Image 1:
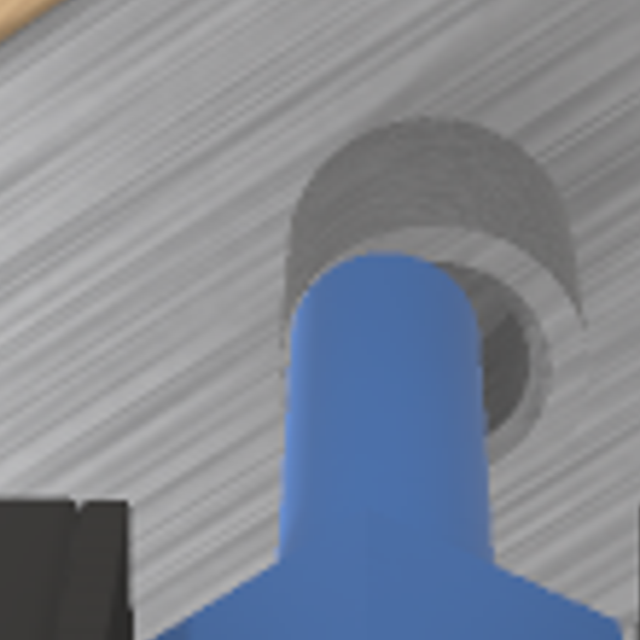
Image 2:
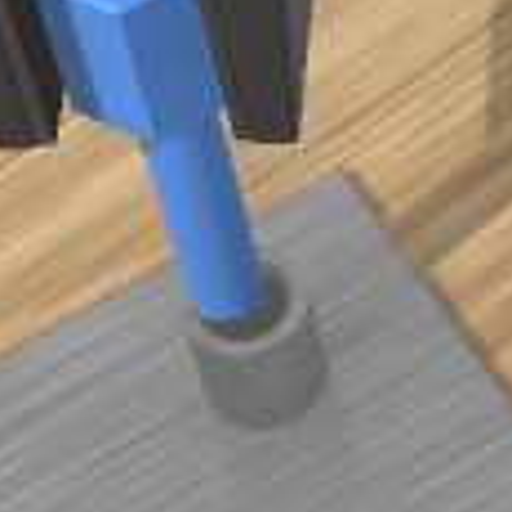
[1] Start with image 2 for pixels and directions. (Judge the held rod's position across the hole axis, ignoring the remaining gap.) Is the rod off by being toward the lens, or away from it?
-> Away from the lens, 2.1 mm.
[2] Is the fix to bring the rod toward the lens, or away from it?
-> Toward the lens, 2.1 mm.
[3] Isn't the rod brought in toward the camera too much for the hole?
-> No
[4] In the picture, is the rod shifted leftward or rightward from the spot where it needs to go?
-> It's shifted leftward.
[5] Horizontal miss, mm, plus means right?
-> -1.5 mm
